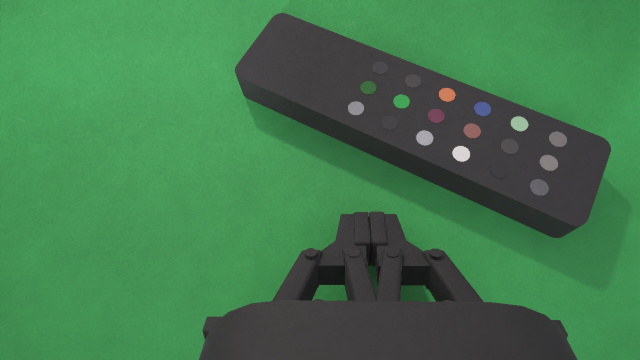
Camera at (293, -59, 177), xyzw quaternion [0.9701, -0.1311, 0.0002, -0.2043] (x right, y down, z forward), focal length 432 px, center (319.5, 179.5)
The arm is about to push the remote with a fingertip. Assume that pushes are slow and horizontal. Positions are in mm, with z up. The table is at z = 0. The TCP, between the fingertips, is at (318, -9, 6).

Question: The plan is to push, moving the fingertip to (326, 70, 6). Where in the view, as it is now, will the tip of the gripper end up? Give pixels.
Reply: (335, 69)

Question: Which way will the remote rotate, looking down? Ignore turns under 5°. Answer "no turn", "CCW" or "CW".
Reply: CW
